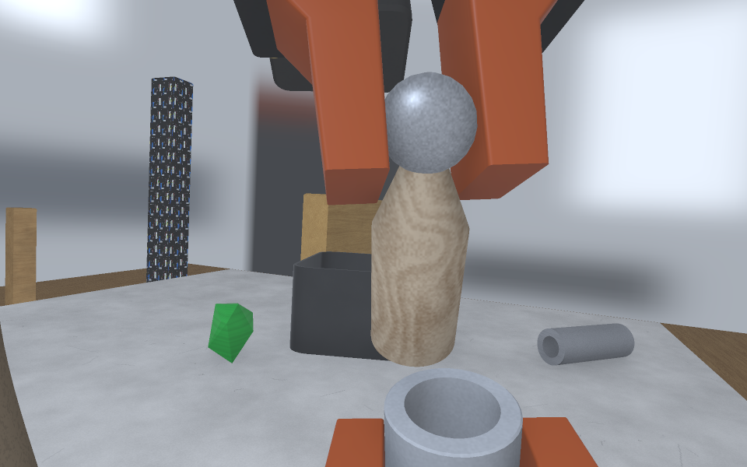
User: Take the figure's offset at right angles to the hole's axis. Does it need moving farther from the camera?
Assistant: No.
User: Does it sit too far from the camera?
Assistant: Yes.
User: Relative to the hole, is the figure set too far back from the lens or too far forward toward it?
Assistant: Too far back from the lens, 10.5 mm.
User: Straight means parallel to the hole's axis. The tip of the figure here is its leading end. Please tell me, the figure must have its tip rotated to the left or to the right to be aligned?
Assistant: To the right.
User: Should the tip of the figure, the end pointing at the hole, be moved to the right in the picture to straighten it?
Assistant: Yes
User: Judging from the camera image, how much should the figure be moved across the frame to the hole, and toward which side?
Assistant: 8.4 mm toward the right
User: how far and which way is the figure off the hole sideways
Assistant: 8.4 mm left
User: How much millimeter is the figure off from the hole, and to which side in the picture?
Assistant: 8.4 mm to the left
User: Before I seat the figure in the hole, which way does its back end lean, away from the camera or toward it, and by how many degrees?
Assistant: Toward the camera, by 14 degrees.
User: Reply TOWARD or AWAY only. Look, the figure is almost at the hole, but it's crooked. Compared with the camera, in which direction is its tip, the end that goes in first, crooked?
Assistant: AWAY
